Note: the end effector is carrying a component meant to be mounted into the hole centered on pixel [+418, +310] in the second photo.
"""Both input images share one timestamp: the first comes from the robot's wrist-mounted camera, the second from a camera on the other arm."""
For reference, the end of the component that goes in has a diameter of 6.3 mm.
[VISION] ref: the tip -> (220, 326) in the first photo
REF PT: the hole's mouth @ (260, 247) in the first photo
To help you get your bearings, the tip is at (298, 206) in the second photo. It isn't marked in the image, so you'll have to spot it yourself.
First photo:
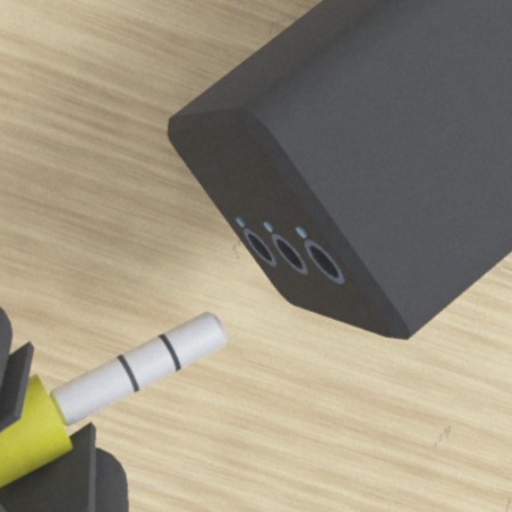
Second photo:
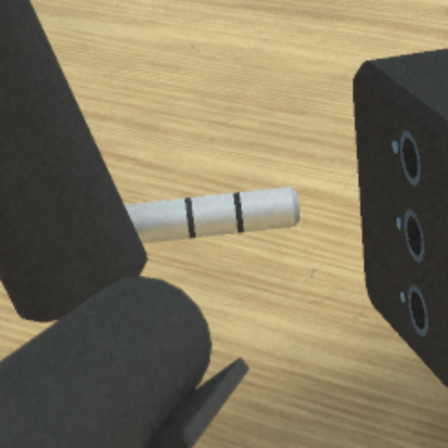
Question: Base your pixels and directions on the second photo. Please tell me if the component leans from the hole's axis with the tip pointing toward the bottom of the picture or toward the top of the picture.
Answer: Down
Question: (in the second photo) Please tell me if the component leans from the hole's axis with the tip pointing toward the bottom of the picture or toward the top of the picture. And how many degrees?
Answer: 4° down
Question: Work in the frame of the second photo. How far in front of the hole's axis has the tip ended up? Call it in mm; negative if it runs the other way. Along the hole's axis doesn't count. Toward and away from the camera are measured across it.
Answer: 8
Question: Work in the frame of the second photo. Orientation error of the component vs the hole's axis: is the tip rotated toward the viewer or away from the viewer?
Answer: Toward
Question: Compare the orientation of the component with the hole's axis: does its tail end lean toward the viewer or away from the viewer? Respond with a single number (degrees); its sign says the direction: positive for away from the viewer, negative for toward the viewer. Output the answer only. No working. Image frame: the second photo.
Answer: 11
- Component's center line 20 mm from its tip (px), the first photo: (110, 382)
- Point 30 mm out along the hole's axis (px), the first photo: (135, 348)
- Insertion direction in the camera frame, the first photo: [0.79, -0.60, 0.15]
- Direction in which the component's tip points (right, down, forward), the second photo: [0.98, -0.12, 0.15]
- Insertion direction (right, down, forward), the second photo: [0.92, -0.19, 0.34]
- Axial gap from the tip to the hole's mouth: 19 mm
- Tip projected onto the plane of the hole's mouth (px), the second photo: (410, 185)
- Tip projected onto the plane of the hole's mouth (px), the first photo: (307, 254)
